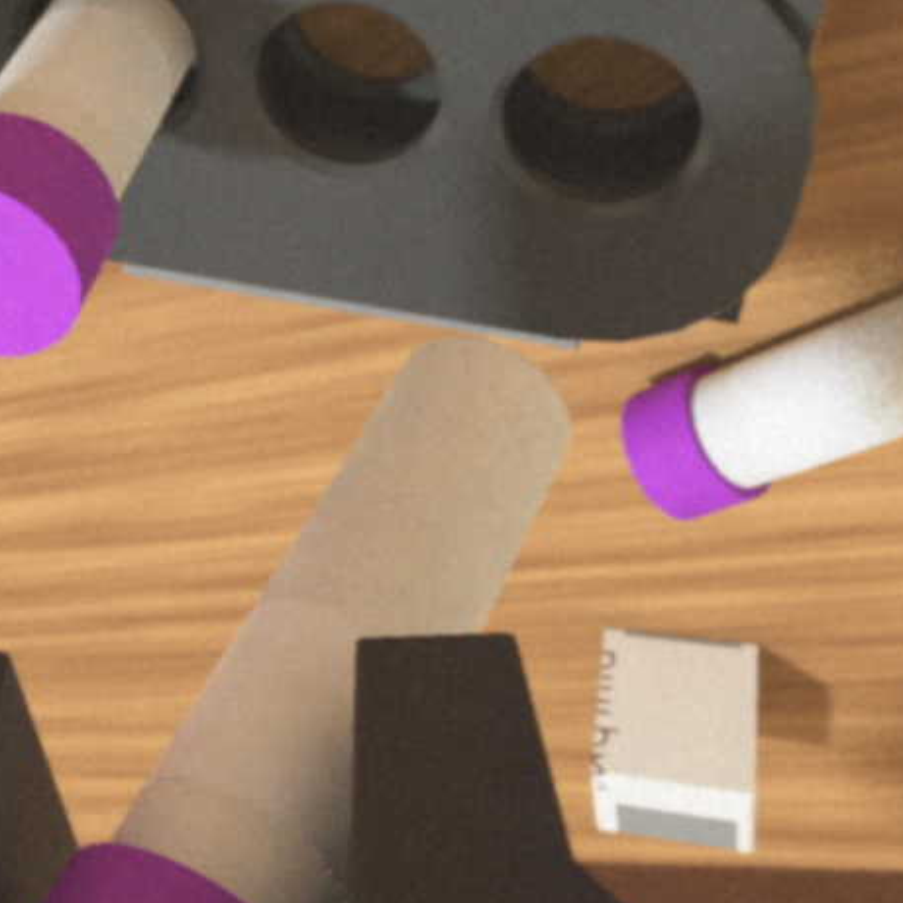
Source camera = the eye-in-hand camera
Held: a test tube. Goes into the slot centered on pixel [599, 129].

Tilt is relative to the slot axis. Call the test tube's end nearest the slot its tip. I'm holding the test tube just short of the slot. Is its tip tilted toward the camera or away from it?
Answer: Toward the camera.
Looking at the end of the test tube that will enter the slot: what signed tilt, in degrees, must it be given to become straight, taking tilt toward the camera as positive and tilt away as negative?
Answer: -2°
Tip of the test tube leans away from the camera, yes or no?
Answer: No
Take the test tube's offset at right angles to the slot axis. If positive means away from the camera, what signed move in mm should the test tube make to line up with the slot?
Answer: -10.4 mm
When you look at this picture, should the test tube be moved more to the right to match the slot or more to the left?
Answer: right
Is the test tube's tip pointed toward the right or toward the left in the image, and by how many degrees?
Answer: Toward the right, 13°
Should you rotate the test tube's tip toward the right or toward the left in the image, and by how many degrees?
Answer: Toward the left, 13°
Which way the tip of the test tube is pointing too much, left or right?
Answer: It points too much to the right.
